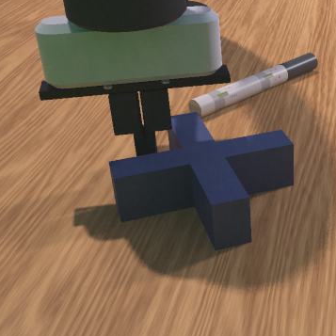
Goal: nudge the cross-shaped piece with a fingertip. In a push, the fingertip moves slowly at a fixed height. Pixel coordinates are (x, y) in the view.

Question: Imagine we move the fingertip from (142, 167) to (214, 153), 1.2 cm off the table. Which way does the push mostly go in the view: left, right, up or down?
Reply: right

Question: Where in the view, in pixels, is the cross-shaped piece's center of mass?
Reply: (205, 173)

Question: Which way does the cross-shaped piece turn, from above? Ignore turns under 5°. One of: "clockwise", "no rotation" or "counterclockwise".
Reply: clockwise
